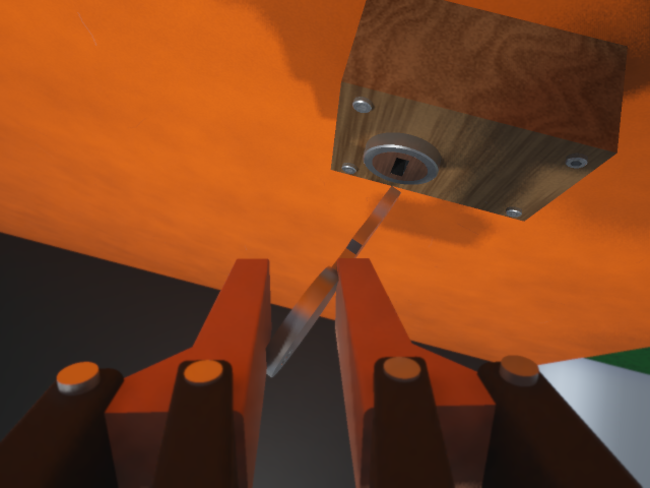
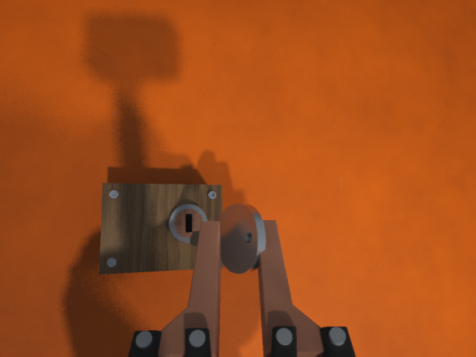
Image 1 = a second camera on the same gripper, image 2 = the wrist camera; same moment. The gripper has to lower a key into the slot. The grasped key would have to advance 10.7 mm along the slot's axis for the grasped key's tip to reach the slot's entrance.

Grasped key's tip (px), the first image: (395, 191)
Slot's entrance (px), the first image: (399, 167)
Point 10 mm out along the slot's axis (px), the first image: (390, 202)
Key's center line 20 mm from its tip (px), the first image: (346, 259)
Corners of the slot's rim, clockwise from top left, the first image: (396, 157), (409, 160), (402, 176), (390, 173)
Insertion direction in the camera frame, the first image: [0.26, -0.92, 0.28]
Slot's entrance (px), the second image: (188, 223)
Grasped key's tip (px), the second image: (192, 240)
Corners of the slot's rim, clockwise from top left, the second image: (185, 213), (192, 213), (192, 232), (185, 232)
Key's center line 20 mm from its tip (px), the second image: (215, 239)
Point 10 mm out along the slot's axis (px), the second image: (191, 222)
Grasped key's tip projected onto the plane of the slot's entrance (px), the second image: (189, 240)
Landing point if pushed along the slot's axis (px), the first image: (405, 151)

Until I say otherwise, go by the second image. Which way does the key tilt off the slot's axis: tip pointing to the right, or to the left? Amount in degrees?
20° left

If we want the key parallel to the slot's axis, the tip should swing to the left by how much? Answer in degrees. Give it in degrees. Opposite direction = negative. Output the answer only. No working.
-20

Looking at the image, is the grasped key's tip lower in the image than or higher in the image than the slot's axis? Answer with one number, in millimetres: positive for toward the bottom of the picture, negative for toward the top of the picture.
8.5

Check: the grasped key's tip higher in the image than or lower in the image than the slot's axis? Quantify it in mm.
8.5 mm lower

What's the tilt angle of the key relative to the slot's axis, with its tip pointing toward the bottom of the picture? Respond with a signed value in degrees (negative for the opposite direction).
3

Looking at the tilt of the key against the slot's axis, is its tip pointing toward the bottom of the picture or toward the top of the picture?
Down

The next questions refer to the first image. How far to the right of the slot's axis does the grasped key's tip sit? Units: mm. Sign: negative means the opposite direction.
0.4
